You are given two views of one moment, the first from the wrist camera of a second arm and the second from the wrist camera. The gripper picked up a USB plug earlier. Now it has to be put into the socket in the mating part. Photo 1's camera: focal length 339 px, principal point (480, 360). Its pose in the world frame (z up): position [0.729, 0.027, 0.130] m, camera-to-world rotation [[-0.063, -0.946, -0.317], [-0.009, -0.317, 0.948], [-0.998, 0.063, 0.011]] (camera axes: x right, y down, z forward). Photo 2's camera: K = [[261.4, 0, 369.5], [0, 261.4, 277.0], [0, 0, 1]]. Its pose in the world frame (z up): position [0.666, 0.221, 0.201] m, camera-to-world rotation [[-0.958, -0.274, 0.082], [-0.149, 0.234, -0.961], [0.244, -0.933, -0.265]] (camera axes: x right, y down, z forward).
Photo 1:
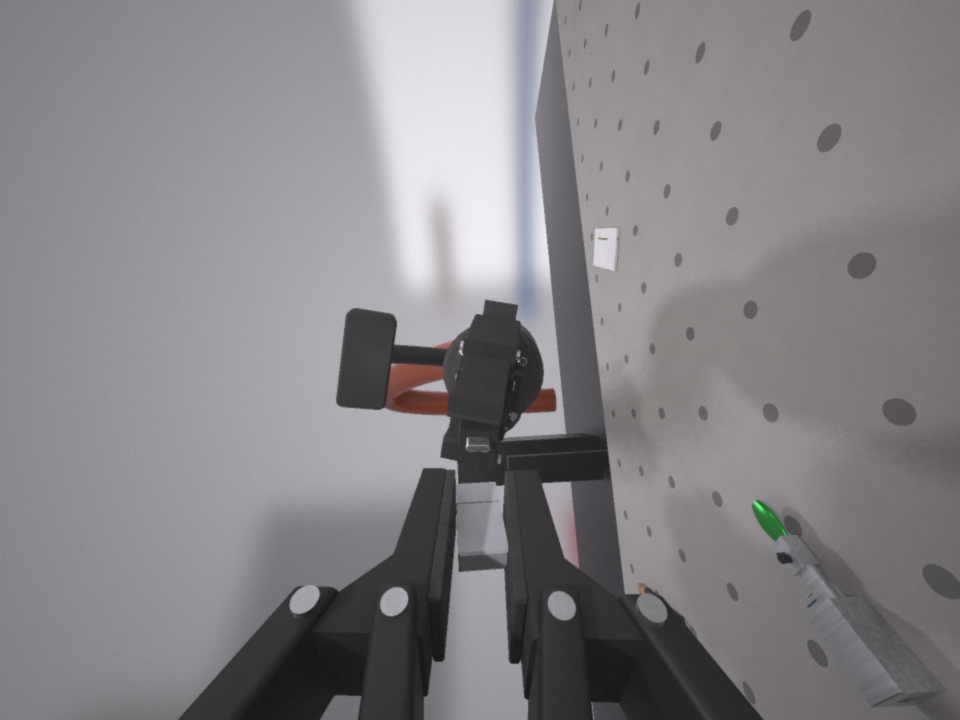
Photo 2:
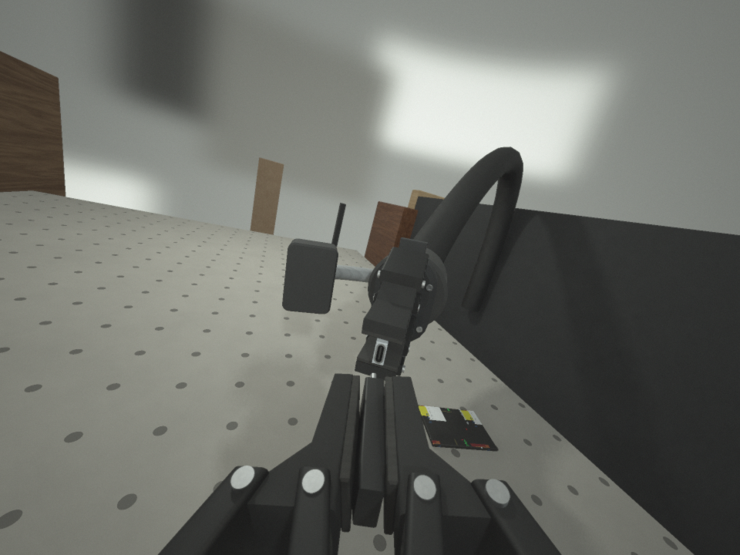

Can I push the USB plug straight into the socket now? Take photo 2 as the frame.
No. Tilt the USB plug's back end 7° to the left and 6° toward the viewer, pivoting on its tip. Move the USB plug 0.6 mm to the right and 2.4 mm toward the viewer. Then slide it straight in.
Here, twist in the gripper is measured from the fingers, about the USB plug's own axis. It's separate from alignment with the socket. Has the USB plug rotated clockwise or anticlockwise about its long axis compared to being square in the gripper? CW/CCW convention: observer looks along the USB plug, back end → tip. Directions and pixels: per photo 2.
clockwise
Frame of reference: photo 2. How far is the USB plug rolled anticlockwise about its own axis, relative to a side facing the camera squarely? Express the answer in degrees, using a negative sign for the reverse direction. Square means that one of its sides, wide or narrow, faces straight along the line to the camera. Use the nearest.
-7
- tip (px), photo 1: (477, 448)
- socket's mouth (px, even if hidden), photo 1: (475, 490)
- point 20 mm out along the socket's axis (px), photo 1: (471, 451)
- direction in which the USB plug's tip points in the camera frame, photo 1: [-0.01, 0.20, -0.98]
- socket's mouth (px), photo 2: (379, 353)
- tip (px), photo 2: (372, 381)
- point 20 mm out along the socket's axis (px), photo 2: (375, 375)
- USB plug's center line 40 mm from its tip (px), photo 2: (368, 483)
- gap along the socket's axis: 20.4 mm
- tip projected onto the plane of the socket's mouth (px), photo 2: (377, 357)
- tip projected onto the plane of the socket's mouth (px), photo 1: (483, 487)
